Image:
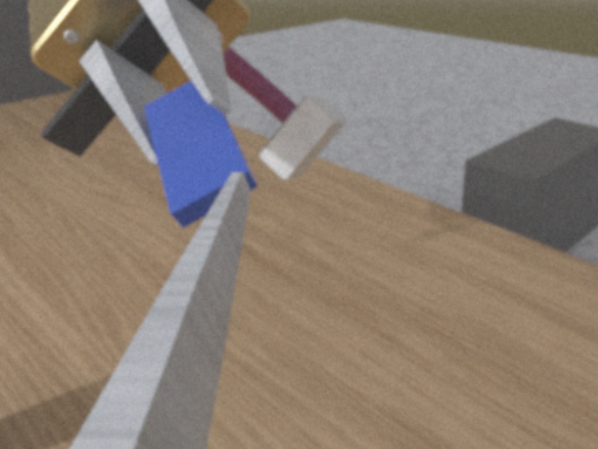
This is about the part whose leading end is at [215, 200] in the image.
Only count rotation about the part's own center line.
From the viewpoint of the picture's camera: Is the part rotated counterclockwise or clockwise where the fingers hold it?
clockwise
